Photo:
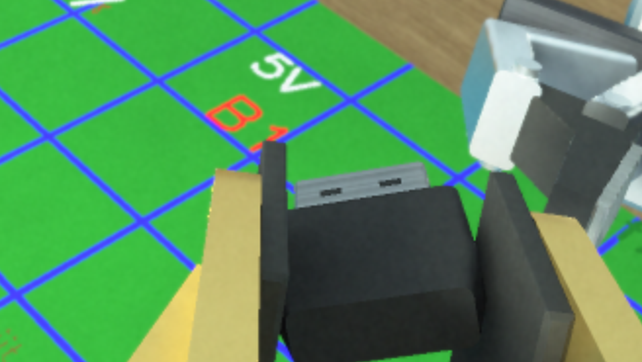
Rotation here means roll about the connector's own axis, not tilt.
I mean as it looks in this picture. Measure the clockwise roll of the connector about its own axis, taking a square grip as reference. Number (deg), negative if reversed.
-18.7
